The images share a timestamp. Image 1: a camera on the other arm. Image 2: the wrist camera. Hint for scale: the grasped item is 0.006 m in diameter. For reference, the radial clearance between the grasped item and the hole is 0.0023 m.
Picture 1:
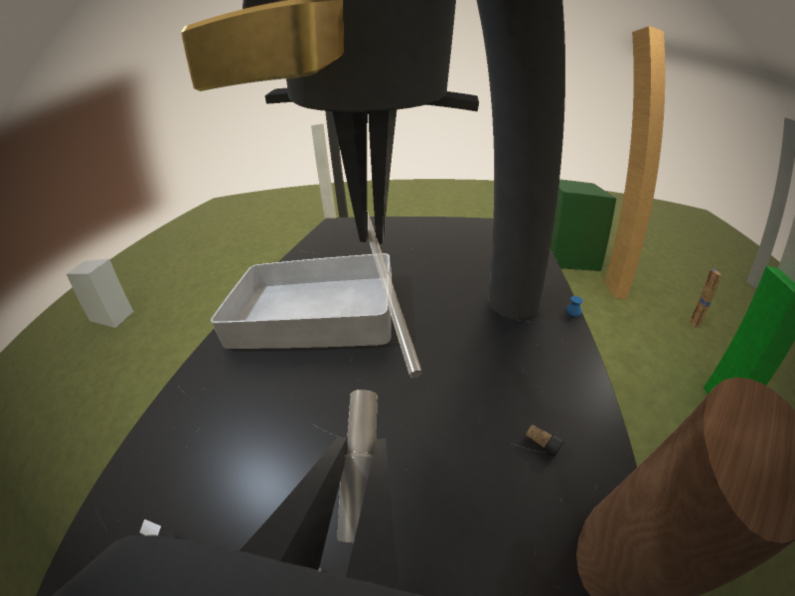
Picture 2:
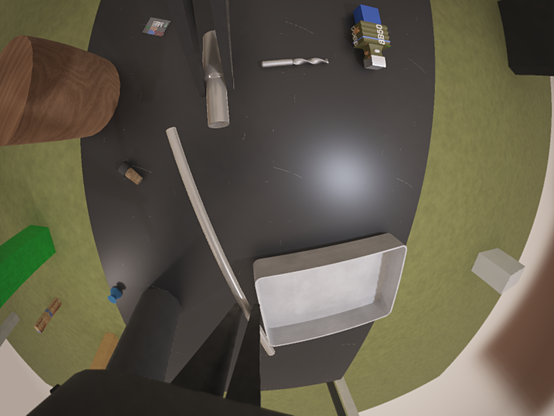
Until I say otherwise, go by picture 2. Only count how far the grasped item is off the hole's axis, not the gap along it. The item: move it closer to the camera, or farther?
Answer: Farther
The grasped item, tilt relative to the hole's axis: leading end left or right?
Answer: left
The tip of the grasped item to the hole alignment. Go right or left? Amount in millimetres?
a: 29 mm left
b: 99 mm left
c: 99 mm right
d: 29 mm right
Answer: d
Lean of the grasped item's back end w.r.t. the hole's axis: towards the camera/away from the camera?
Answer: away
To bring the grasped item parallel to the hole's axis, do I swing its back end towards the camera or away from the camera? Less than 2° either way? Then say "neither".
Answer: towards
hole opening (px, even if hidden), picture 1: (363, 395)
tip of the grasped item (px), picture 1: (415, 374)
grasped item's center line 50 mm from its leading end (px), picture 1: (392, 301)
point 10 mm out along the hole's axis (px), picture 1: (364, 377)
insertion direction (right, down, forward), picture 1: [0.00, 0.75, -0.66]
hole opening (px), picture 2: (218, 124)
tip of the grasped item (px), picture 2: (170, 129)
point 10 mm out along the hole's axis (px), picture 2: (220, 139)
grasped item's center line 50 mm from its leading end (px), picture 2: (199, 210)
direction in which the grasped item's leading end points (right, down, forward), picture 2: [-0.33, -0.92, -0.20]
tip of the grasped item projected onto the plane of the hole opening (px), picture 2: (170, 124)
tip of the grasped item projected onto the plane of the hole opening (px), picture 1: (416, 379)
